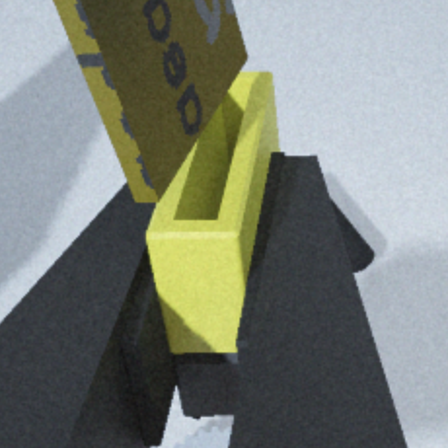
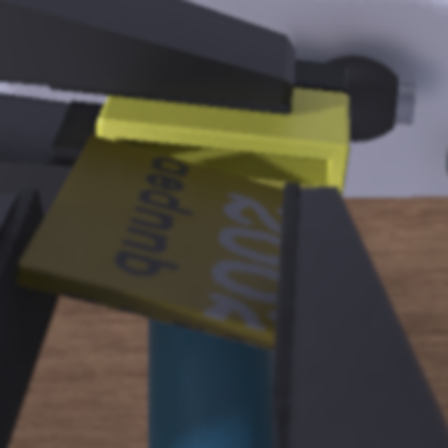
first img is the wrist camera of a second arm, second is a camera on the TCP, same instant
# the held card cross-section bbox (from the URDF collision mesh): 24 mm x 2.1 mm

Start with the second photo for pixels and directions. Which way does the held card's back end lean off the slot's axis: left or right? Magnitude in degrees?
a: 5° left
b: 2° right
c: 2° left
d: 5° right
c

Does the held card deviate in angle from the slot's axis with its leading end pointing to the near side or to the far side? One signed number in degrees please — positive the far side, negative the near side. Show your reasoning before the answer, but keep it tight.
If it were straight, the held card would be seen about 32° from end-on
It's seen about 24° from end-on
Its back end leans 32 - 24 = 8° to the near side, so its leading end points to the far side
Answer: 8

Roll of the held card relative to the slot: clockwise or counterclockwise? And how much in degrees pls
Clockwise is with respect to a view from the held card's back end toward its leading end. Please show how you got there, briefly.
Across its leading end, its midline runs from (90, 141) to (292, 199)
Matched to the slot, that would run from (87, 159) to (296, 181)
So it's rolled about 11° clockwise
Answer: 11° clockwise

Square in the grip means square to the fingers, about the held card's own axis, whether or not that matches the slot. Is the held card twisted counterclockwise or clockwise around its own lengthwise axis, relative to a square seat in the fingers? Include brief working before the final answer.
Across its leading end, its midline runs from (90, 141) to (292, 199)
Square in the fingers, that would run from (88, 173) to (296, 168)
So it's rolled about 19° clockwise
Answer: clockwise

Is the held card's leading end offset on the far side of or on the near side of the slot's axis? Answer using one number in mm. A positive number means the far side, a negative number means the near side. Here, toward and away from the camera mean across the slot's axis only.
-0.5

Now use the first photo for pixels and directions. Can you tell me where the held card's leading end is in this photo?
(199, 123)

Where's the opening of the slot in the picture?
(217, 140)

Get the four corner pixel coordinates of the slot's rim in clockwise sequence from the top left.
(217, 78), (252, 77), (217, 219), (172, 220)

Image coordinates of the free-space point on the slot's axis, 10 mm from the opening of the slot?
(204, 47)

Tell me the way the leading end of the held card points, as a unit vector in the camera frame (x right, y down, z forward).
[0.15, 0.81, 0.57]

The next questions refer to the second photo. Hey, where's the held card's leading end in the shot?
(193, 170)

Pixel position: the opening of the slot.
(223, 162)

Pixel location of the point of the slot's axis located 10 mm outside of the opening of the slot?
(216, 208)

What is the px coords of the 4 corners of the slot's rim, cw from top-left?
(114, 137), (332, 159), (328, 186), (114, 164)

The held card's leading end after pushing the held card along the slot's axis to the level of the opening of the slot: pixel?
(196, 153)

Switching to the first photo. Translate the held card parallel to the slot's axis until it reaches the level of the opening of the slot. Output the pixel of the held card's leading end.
(204, 158)

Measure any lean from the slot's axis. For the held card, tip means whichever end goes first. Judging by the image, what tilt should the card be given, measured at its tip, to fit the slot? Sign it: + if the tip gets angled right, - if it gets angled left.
-9°

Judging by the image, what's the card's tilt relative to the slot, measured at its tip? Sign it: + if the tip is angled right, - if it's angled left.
9°
